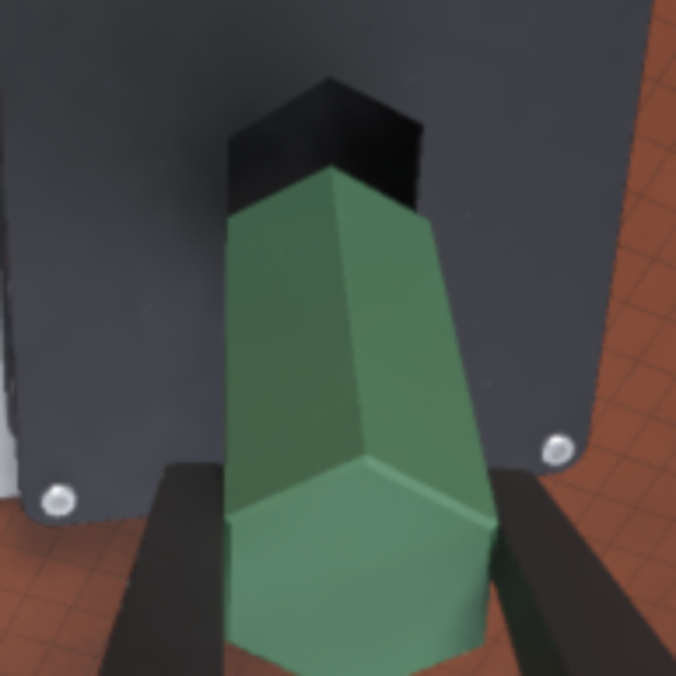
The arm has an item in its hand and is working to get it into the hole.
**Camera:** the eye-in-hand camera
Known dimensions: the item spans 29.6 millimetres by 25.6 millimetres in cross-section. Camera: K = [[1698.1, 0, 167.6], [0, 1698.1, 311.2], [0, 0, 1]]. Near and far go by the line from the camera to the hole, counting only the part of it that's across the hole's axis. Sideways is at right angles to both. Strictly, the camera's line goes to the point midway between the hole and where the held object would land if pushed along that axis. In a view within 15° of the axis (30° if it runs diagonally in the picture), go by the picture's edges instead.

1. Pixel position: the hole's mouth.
(324, 183)
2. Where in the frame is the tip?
(325, 269)
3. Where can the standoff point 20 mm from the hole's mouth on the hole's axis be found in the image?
(364, 252)
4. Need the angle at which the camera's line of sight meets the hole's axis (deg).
29.6°
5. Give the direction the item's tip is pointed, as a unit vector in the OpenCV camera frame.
[0.03, -0.49, 0.87]
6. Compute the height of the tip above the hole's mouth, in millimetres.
12 mm
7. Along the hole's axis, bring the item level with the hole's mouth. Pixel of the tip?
(303, 227)
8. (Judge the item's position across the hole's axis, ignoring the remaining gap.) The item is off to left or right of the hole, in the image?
Left
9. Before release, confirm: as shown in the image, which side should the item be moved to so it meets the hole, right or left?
Right
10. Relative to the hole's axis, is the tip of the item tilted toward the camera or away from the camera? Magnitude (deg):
away, 6.2°
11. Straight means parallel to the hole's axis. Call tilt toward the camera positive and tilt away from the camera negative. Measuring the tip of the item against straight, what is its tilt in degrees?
-6.2°
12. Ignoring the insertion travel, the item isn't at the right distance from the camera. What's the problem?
It's too far from the camera.
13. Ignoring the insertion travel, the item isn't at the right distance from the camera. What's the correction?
Bring it closer to the camera.
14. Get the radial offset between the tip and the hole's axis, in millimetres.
7 mm
